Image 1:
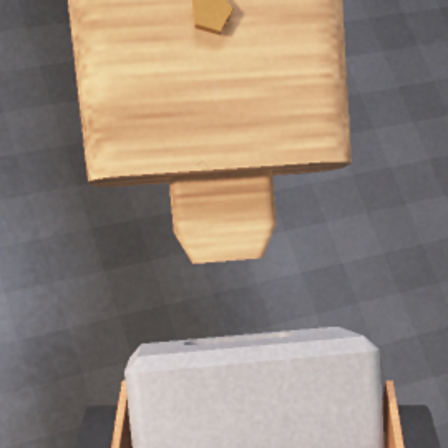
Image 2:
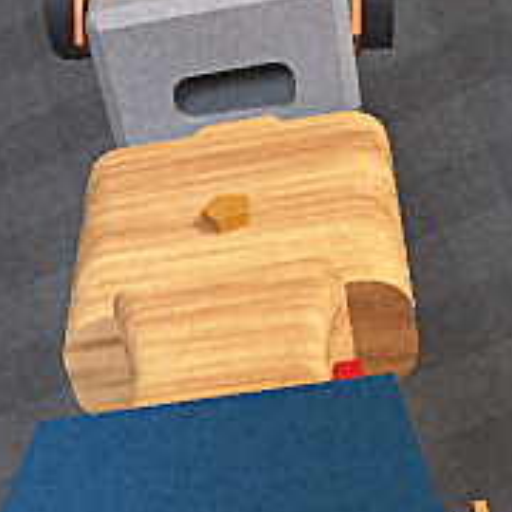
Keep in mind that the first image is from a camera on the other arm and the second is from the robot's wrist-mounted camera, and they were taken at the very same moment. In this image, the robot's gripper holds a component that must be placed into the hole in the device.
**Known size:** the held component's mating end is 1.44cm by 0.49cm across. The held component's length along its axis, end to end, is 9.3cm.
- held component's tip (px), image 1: [227, 260]
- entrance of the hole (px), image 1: [239, 338]
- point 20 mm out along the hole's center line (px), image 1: [227, 197]
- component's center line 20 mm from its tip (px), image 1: [215, 114]
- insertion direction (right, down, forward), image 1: [0.08, 0.98, 0.17]
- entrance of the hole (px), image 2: [234, 93]
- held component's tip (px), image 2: [239, 132]
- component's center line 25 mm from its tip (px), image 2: [239, 242]
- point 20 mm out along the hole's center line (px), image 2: [234, 172]
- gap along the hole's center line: 11.3 mm
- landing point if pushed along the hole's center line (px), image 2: [239, 89]
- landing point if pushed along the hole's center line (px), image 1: [234, 339]
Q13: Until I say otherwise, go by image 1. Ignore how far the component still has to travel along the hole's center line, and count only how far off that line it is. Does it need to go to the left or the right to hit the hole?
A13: right
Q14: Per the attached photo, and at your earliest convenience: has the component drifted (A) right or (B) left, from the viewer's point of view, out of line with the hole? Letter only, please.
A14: B
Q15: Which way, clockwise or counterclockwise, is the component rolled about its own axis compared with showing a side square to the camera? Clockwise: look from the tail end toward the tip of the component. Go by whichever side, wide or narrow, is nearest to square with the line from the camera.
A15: counterclockwise
